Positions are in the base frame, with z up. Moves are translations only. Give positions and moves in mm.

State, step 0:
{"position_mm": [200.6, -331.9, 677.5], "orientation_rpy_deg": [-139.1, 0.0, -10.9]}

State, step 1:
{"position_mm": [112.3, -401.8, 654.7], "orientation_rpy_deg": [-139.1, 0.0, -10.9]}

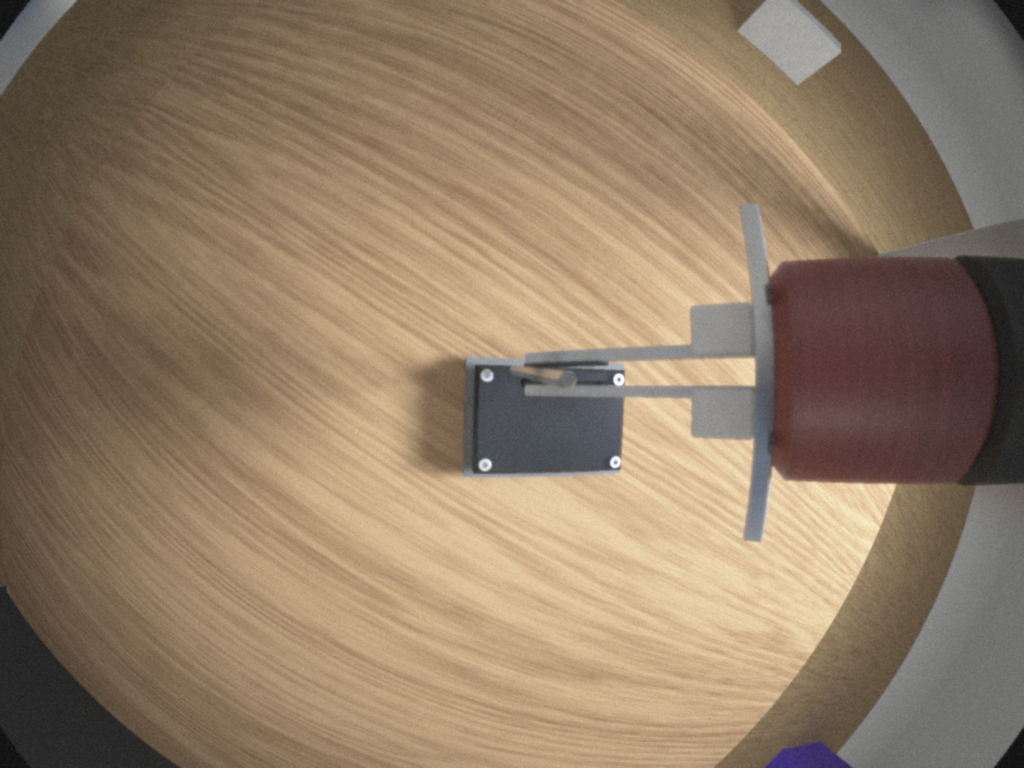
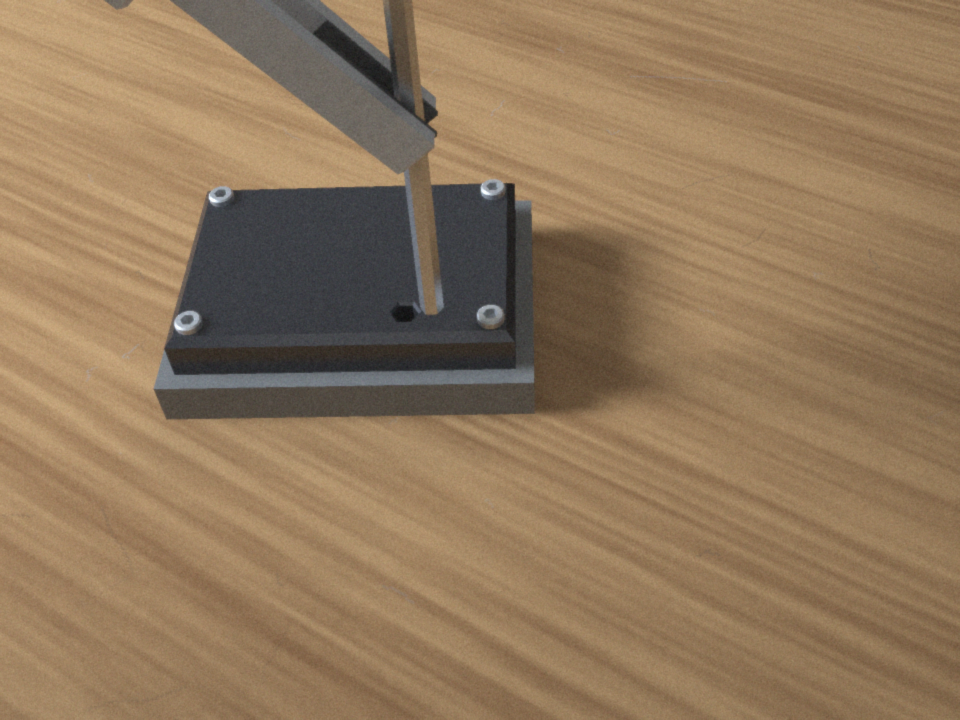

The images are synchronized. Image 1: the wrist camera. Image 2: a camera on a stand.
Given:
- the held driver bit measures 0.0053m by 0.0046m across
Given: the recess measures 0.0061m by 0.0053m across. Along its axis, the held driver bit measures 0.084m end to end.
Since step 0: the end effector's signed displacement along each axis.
[-88.3, -69.9, -22.8]
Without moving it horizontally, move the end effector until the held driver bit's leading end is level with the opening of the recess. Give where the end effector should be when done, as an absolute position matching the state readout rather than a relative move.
[112.3, -401.8, 647.7]
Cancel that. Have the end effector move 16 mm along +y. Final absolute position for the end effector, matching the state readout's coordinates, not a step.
[112.3, -385.8, 654.7]
